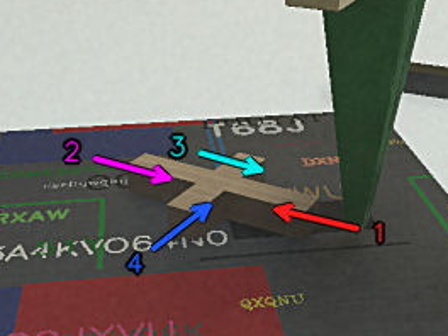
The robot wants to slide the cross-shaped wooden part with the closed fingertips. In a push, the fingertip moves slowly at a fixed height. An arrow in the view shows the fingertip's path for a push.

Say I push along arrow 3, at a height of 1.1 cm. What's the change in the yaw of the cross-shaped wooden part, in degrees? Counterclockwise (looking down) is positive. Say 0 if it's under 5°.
-23

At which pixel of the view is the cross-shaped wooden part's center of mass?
(219, 194)

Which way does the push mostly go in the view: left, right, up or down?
right

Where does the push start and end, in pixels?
From (200, 152) to (260, 169)
